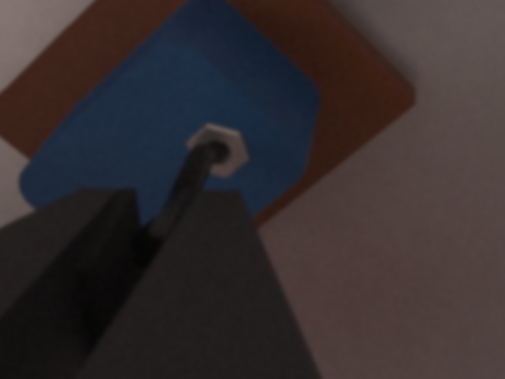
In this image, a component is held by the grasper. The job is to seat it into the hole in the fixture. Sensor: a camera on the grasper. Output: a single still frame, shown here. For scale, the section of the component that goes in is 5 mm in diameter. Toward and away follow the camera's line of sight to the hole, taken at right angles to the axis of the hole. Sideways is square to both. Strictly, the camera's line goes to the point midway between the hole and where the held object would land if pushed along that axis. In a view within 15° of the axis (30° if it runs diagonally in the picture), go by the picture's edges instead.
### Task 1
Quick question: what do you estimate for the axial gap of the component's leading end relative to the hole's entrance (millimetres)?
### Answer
2

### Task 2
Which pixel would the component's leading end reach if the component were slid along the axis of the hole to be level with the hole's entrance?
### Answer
[206, 147]

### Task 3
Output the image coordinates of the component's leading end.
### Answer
[203, 154]

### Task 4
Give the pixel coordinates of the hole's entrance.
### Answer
[217, 152]

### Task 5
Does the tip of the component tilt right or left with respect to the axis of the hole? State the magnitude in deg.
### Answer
0°

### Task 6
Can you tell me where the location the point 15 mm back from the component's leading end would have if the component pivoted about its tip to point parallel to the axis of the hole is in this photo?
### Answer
[181, 201]

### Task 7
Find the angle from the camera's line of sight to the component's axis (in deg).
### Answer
35
